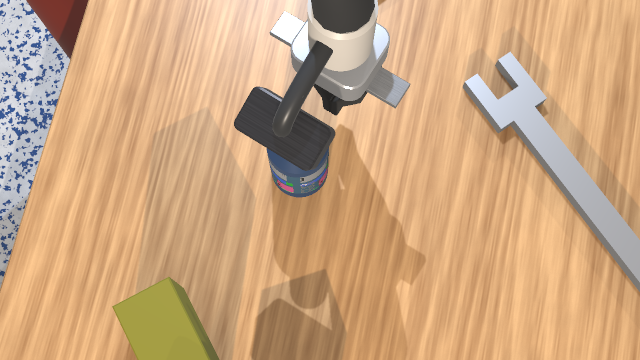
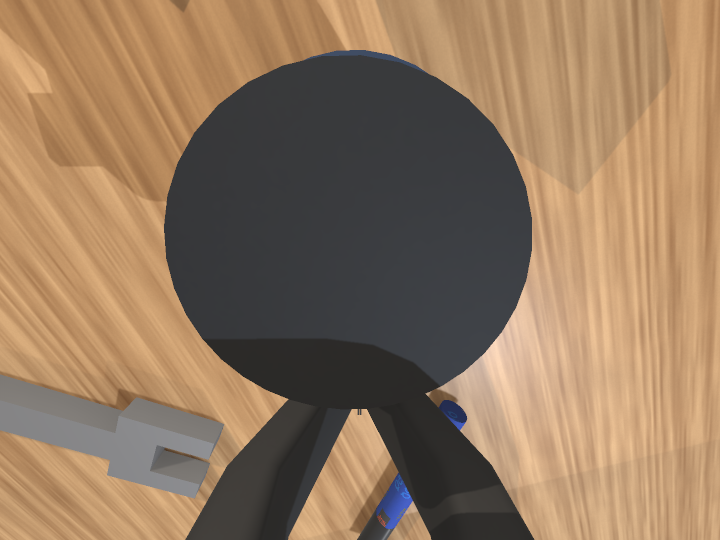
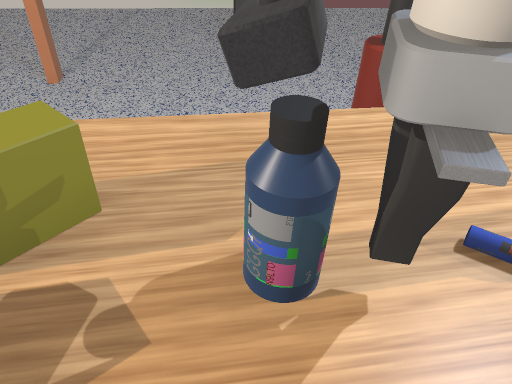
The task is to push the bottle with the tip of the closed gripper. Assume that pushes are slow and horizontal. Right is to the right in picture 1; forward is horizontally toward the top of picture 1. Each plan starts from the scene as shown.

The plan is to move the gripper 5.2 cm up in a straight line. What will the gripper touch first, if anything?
Nothing

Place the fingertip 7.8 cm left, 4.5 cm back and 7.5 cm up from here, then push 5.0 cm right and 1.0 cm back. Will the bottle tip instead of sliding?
Yes.

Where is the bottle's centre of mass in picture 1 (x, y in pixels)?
(298, 154)

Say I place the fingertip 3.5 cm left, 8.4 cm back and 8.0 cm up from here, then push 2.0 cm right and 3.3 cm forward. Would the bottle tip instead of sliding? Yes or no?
Yes

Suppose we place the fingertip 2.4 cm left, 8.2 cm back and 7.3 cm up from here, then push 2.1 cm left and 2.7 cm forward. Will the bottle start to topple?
Yes

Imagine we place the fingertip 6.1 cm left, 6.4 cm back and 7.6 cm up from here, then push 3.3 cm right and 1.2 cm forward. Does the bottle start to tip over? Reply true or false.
true
